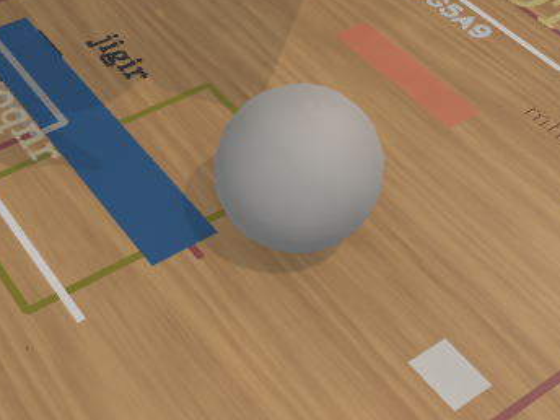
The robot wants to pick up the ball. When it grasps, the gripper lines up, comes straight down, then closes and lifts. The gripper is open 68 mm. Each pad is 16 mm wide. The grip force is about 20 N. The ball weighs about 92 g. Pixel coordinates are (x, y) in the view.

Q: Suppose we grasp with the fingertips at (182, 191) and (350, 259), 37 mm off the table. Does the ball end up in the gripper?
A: No.
